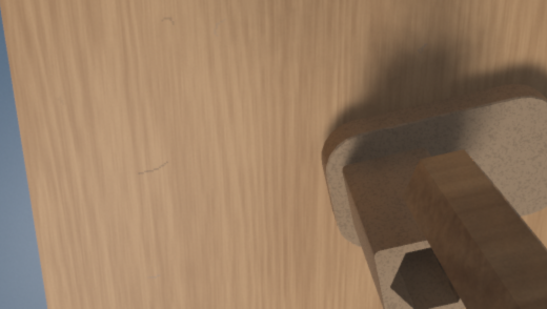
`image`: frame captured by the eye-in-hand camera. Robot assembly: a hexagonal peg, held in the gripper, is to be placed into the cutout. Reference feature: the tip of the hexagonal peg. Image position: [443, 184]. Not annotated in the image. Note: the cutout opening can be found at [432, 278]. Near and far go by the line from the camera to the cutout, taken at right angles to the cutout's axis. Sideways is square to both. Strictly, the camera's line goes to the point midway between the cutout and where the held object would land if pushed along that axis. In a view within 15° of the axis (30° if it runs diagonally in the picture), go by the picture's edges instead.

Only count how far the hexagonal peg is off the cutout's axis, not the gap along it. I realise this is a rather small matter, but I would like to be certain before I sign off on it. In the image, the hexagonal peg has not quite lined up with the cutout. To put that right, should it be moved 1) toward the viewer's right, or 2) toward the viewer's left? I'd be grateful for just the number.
2
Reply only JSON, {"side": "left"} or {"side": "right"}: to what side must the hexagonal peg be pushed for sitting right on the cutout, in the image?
{"side": "left"}
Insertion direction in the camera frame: [-0.04, -0.36, 0.93]
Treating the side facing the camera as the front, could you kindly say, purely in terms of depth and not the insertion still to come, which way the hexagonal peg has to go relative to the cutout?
Toward the back
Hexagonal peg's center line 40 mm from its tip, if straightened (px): [515, 301]
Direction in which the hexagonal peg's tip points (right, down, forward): [-0.08, -0.36, 0.93]
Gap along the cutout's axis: 2.6 mm
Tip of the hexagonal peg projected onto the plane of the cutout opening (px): [439, 178]
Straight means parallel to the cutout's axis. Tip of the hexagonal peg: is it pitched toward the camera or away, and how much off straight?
Toward, 2°
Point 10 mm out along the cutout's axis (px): [445, 305]
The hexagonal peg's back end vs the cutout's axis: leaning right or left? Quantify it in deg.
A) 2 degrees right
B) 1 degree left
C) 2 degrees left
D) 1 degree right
A
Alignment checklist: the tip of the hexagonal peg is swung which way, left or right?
left
